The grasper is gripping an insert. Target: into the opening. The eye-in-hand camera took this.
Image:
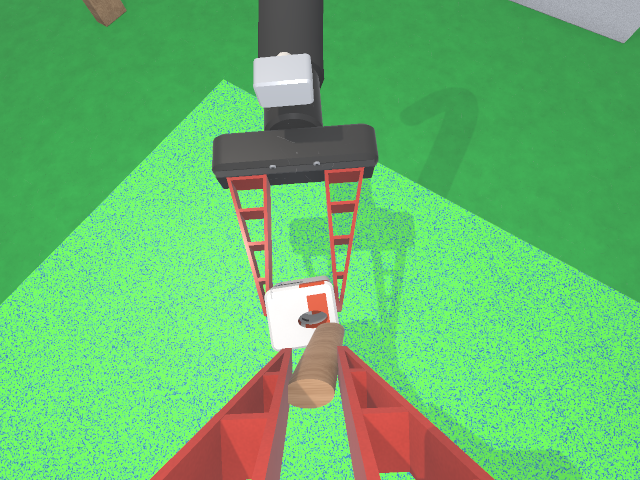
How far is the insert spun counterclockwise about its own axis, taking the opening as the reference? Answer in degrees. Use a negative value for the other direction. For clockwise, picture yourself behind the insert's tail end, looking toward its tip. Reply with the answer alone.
-3
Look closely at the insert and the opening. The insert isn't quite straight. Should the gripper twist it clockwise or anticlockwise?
anticlockwise
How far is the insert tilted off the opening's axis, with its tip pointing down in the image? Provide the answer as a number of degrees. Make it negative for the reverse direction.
-1
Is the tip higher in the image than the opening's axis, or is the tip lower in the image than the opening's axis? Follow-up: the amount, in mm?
6.7 mm lower
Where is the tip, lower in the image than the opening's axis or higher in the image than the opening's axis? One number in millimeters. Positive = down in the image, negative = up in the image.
+6.7
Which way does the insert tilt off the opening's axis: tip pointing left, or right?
Right
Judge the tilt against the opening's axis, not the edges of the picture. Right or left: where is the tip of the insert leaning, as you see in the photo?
right
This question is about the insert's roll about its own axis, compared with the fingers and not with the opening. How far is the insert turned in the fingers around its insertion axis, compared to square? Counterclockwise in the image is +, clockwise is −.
4°
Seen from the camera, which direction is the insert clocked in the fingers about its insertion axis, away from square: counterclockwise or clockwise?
counterclockwise
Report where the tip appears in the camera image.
(329, 330)
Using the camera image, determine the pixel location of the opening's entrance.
(312, 319)
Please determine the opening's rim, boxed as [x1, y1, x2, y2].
[298, 310, 327, 328]
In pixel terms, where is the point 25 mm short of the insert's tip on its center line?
(325, 342)
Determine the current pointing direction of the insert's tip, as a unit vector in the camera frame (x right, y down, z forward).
[0.12, 0.02, 0.99]
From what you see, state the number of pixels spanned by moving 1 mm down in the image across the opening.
1.6
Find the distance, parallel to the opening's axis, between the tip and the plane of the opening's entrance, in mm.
Can't tell exactly when looking along the axis: roughly 0 to 5 mm. A look from the side would help.
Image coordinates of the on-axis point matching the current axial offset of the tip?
(312, 319)
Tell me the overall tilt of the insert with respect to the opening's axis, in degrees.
8
